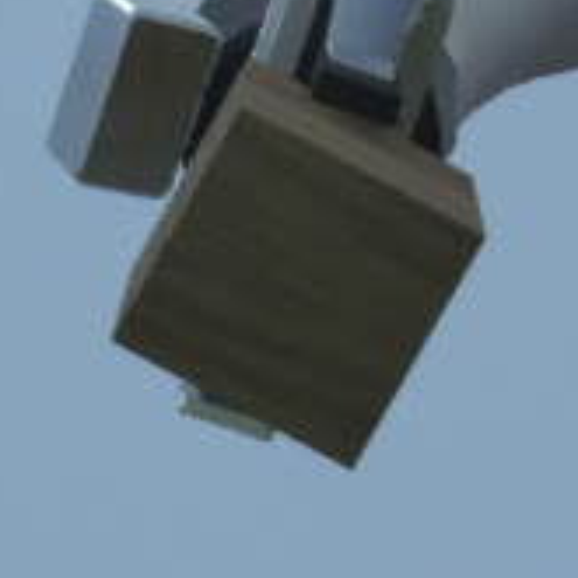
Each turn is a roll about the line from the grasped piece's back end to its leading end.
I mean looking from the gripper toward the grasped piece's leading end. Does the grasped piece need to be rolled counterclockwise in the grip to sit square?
No
